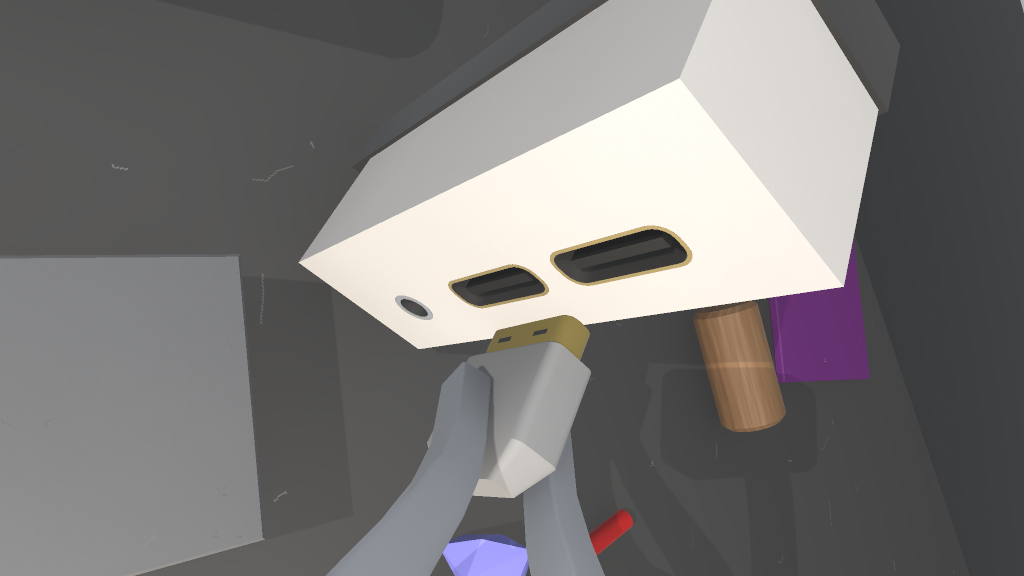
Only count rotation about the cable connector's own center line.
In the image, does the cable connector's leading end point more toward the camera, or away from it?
Away
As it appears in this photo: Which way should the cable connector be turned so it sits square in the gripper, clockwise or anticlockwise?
Anticlockwise
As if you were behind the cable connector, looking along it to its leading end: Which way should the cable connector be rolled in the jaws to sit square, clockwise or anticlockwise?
Anticlockwise
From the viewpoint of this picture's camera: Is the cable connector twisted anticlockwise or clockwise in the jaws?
Clockwise
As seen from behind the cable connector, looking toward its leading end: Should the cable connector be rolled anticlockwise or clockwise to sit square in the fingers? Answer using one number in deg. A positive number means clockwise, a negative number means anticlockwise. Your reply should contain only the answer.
-11
